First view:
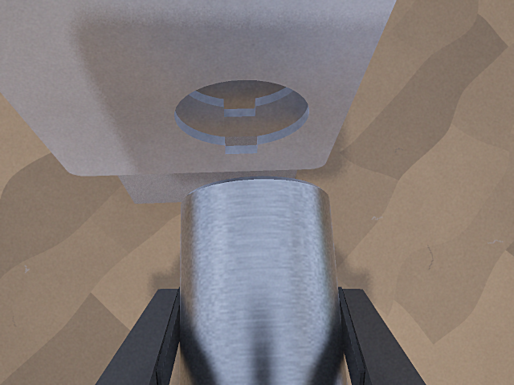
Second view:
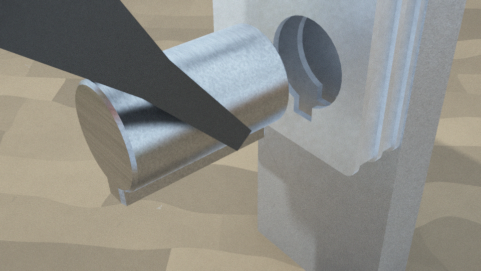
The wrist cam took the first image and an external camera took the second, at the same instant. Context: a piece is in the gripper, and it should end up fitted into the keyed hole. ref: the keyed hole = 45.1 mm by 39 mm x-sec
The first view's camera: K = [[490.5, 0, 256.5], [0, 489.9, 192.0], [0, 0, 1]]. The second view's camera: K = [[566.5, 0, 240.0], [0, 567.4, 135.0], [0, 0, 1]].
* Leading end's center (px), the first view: (255, 200)
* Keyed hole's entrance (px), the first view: (242, 117)
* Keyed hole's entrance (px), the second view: (305, 63)
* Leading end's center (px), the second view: (255, 73)
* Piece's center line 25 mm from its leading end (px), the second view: (200, 96)
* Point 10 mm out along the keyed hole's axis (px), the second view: (287, 71)
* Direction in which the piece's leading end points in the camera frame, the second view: [0.78, -0.38, 0.50]
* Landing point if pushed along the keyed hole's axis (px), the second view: (310, 50)
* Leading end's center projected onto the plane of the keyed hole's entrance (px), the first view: (250, 105)

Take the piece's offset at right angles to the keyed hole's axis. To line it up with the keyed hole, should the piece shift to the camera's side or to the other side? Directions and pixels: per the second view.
the other side

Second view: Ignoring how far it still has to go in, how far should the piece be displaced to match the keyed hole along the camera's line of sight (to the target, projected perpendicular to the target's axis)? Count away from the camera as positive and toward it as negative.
+6 mm

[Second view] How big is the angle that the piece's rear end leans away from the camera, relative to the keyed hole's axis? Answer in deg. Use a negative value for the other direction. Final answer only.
+1

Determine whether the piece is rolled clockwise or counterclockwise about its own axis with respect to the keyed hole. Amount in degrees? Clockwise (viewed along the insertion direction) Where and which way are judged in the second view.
3° counterclockwise

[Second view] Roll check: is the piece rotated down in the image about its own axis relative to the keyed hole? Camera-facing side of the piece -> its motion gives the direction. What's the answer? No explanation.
No

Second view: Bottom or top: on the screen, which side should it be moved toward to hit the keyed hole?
bottom

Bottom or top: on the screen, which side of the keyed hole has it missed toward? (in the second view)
top

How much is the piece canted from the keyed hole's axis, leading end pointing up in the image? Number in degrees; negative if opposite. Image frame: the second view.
0

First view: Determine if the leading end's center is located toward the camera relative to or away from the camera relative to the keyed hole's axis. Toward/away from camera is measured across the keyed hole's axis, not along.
Toward

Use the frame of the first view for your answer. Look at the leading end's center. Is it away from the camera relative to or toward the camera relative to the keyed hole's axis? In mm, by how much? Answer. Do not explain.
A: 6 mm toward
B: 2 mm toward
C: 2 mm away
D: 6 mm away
A
